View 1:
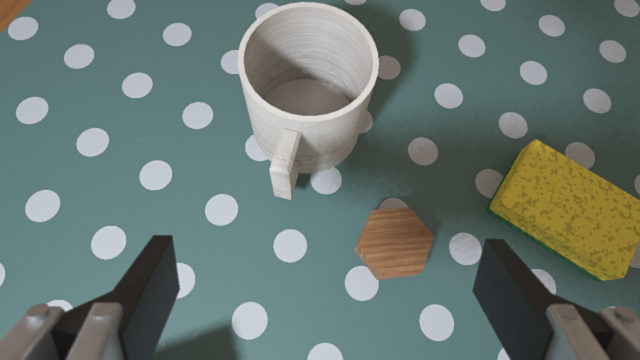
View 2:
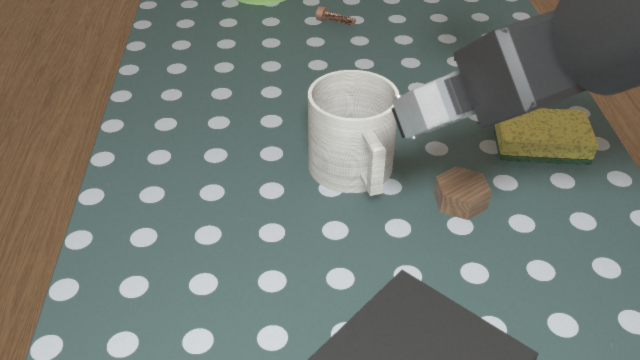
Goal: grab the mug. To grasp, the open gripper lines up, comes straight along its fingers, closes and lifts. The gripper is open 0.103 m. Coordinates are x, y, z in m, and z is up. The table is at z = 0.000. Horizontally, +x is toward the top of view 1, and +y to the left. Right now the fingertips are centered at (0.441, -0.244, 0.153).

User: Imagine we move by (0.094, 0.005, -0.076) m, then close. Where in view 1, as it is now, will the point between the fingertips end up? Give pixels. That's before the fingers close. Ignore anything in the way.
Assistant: (311, 121)

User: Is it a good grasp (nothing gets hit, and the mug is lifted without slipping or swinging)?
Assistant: Yes.

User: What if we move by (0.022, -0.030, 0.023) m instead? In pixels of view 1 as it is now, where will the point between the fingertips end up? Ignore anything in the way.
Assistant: (432, 183)

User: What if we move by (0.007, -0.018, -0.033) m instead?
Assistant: (367, 258)

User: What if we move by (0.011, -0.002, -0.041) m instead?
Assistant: (328, 251)

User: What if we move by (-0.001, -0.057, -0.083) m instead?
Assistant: (425, 288)
